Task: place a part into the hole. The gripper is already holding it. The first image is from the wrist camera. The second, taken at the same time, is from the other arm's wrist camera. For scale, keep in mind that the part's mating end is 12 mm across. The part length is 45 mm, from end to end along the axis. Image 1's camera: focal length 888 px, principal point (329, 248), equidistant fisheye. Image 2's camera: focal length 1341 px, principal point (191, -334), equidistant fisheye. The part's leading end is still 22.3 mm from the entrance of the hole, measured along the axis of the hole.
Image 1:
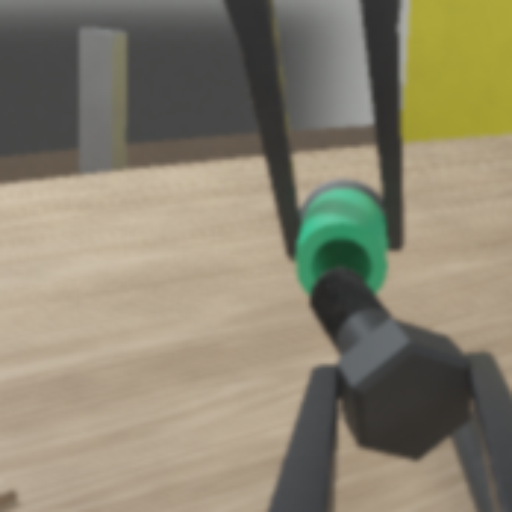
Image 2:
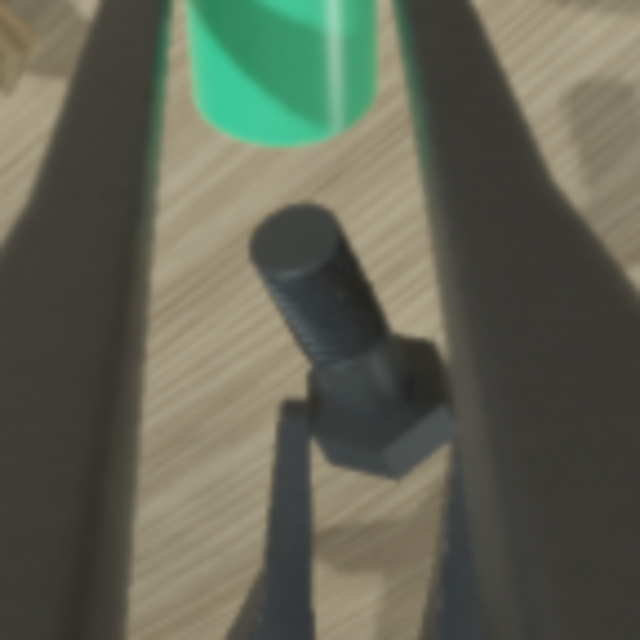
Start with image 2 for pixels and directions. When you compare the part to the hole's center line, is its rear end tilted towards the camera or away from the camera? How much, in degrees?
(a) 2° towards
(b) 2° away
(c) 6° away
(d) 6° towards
b

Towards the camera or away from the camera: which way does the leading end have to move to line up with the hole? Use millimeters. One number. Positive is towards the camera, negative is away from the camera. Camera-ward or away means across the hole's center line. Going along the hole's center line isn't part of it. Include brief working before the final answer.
Image 2: leading end at (292, 237), hole at (285, 84)
Image 1: leading end at (337, 295), hole at (341, 266)
Let g be the gap along the axis, d the offset away from image 2's camera, and s the offset to the right in image 2
s ≈ 0.1 mm
In image 2 it looks 18.7 mm out along the axis: 0.76 g - 0.65 d = 18.7
In image 1 it looks 5.5 mm out along the axis: 0.36 g + 0.92 d - 0.17 s = 5.5
Solving: g = 22.3 mm, d = -2.7 mm
Final answer: -2.7

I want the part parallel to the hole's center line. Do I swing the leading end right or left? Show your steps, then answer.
Leading end at (292, 237)
30 mm back along its center line: (363, 368)
If it were straight, that would be at (297, 383)
The difference has a component of 65.8 px right
At about 7.53 px/mm, that's 65.8 / 7.53 = 8.7 mm
Its rear end leans asin(8.7 / 30) = 17° that way, so its leading end points left
Final answer: right
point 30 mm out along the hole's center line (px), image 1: (337, 325)
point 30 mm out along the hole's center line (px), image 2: (292, 262)
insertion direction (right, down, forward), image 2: [-0.07, -0.92, -0.39]
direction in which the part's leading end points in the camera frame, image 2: [-0.36, -0.85, -0.38]
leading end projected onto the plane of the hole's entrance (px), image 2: (287, 100)
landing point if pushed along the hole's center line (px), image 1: (340, 255)
